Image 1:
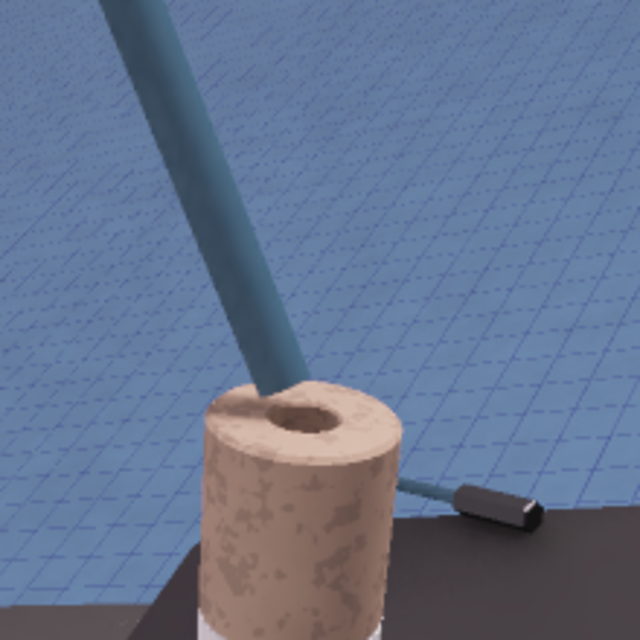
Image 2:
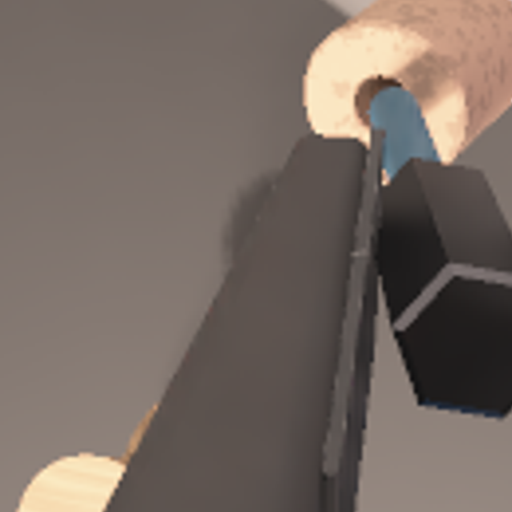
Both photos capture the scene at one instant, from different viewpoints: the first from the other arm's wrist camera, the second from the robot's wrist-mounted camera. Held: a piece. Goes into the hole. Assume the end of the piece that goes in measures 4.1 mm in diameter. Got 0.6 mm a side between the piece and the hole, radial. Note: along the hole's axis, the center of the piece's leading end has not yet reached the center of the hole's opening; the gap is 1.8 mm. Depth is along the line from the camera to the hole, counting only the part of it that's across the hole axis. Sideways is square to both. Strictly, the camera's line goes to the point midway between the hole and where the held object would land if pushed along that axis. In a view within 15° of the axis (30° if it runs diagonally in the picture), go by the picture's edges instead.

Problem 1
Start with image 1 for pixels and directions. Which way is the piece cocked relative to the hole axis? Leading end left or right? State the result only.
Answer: right
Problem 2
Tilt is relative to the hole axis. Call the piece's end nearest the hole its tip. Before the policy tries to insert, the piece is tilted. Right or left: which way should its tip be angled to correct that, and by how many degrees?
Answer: Left, 25.9 degrees
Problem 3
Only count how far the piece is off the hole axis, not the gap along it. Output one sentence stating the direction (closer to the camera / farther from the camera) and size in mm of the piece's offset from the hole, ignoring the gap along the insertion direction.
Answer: The piece is 1 mm farther from the camera.
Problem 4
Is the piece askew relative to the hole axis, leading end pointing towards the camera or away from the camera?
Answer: towards
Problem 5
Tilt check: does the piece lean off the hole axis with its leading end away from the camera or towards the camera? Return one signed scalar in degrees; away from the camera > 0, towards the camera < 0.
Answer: -13.0
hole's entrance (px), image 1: (304, 416)
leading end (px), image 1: (284, 386)
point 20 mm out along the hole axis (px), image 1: (324, 128)
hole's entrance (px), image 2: (382, 106)
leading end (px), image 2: (394, 112)
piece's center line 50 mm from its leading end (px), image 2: (450, 270)
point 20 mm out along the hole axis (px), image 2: (276, 198)
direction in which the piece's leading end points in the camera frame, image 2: [-0.15, -0.25, 0.96]
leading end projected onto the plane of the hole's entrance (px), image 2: (402, 104)
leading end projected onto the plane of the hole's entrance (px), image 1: (283, 409)
